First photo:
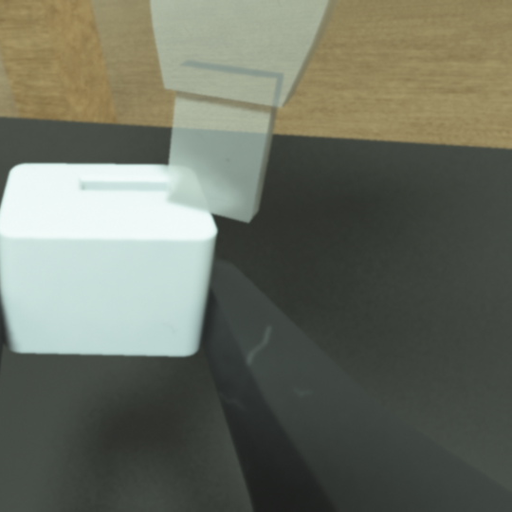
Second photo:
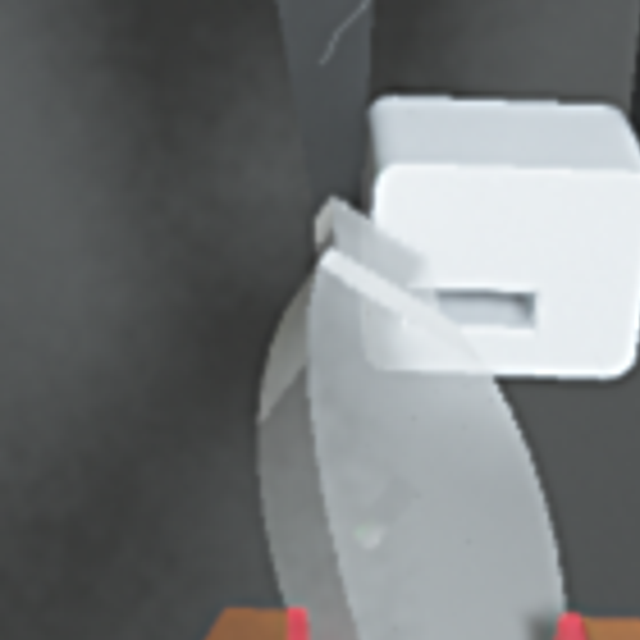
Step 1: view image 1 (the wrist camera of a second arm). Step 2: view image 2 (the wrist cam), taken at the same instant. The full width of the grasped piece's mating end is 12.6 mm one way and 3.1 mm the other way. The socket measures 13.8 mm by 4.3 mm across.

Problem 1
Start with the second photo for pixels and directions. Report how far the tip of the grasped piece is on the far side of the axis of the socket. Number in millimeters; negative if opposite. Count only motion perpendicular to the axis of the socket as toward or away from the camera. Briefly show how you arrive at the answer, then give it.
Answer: The second photo: tip at [372, 237], socket at [471, 311]
The first photo: tip at [210, 207], socket at [126, 183]
Let g be the gap along the axis, d the offset away from the second photo's camera, and s the offset to the right in the second photo
s ≈ -9.1 mm
In the second photo it looks -10.0 mm out along the axis: 0.44 g + 0.89 d + 0.04 s = -10.0
In the first photo it looks -2.9 mm out along the axis: 0.91 g + 0.4 d - 0.14 s = -2.9
Solving: g = 0.2 mm, d = -10.9 mm
Final answer: -10.9
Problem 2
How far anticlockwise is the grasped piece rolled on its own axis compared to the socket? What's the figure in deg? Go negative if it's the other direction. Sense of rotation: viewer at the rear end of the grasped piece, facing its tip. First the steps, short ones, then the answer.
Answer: Across its tip, its midline runs from [325, 208] to [417, 265]
Matched to the socket, that would run from [315, 235] to [427, 239]
So it's rolled about 31° clockwise
Final answer: -31
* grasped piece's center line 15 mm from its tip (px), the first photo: [224, 105]
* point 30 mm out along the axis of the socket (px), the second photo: [502, 446]
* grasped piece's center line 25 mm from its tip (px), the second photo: [386, 342]
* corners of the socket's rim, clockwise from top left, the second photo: [409, 290], [536, 295], [532, 331], [406, 326]
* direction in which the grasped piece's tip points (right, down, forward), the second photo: [-0.03, -0.54, 0.84]
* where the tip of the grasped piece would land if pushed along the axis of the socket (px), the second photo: [371, 236]
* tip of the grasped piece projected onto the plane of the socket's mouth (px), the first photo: [210, 208]
